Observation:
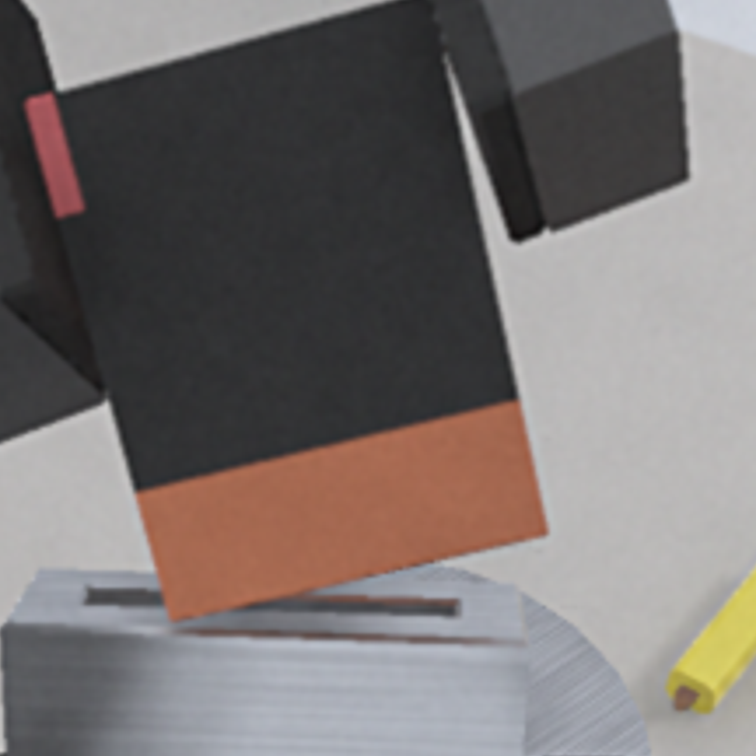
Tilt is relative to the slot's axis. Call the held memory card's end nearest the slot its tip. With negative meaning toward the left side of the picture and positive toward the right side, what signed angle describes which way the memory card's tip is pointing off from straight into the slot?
+15°

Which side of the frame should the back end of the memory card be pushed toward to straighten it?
Right

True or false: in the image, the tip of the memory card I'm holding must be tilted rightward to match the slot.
False

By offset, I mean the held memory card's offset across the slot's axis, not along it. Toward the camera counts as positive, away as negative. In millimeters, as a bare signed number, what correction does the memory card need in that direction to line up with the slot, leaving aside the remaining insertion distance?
-8.1

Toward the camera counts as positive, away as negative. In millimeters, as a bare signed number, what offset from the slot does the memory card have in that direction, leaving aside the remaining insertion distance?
8.1

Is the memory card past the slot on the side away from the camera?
No

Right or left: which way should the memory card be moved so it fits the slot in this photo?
left

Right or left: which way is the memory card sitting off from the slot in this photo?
right

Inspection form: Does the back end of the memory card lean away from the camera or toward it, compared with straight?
The back end leans 6° away from the camera.

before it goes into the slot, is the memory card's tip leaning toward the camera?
yes

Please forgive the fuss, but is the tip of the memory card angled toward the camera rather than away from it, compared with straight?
Yes
